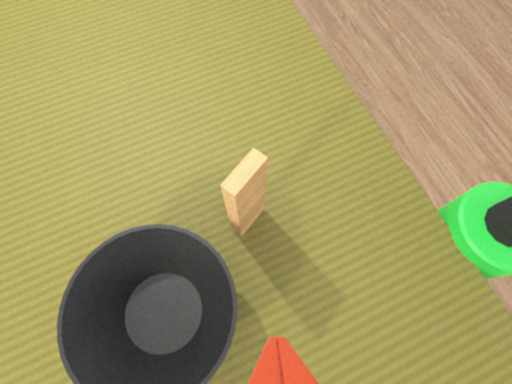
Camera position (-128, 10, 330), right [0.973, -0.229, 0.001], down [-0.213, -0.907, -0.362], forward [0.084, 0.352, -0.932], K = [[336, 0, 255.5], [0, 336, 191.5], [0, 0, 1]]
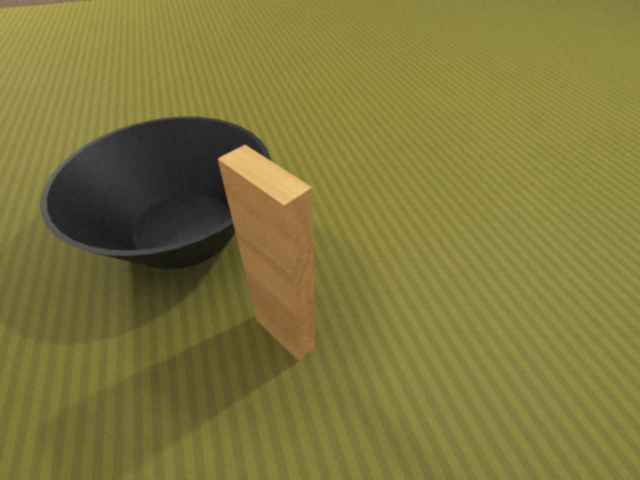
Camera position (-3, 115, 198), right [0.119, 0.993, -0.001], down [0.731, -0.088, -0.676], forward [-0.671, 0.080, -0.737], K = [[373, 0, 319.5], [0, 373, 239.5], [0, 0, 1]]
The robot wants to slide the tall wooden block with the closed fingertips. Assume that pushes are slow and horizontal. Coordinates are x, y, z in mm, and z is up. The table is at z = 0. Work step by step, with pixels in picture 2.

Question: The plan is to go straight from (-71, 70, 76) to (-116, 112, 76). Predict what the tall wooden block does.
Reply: Center of mass: (276, 272)
Path: (171, 344) to (282, 240)
The push is 76 mm up, and the edge of the base is 7 mm past the center of mass.
Tipping takes table friction over about 0.1, and most tables have more.
Answer: It starts to tip over.
